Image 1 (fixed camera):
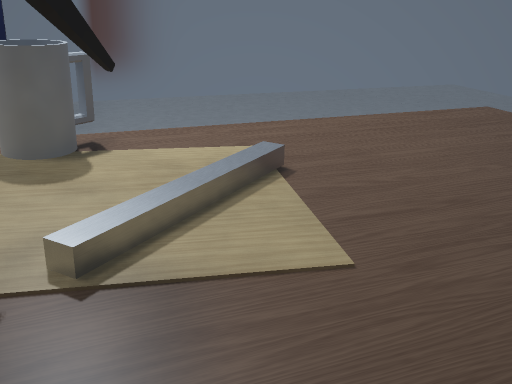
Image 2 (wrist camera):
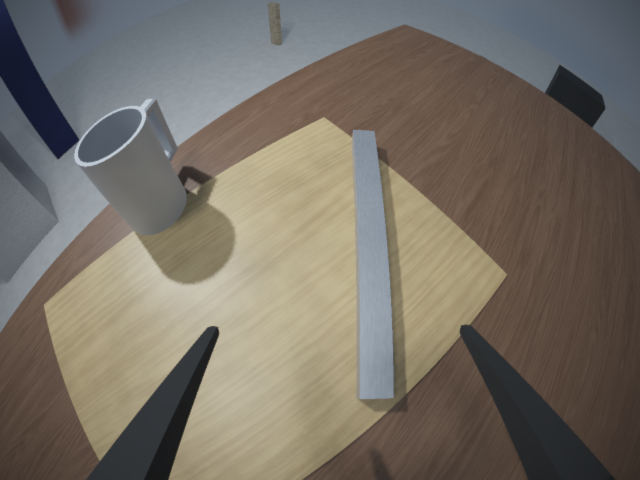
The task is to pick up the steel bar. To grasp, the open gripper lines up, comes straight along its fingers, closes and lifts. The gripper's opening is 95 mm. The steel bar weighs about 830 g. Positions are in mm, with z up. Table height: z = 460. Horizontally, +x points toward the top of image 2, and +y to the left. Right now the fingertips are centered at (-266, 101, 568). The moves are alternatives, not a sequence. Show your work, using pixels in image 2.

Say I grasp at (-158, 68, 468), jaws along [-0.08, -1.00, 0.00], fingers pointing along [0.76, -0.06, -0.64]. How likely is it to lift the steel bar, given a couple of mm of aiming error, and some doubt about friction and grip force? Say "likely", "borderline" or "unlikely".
Open fingertips: (312, 222) and (422, 231)
Their height above the table: 8 mm
Way in: clear.
The fingers overlap it by 19 mm from their tips.
Width at the pads: 23 mm
Once gripped, the pads press on it head-on.
Weight: about 830 g
Center of mass: (370, 238)
The pads can hold that.
Answer: likely

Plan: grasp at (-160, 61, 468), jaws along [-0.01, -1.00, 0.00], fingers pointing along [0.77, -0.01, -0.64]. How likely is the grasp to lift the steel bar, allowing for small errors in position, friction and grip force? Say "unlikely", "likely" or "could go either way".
Open fingertips: (320, 228) and (429, 229)
Their height above the table: 8 mm
Way in: clear.
The fingers overlap it by 20 mm from their tips.
Width at the pads: 22 mm
Once gripped, the pads press on it head-on.
Weight: about 830 g
Center of mass: (370, 238)
The pads can hold that.
Answer: likely

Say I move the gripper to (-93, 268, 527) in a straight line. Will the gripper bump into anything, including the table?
Path of the gripper's tip: (343, 334) to (146, 133)
Height above the table: 108 mm to 67 mm
After 154 mm, a finger hits the mug at (121, 171).
Answer: Yes.
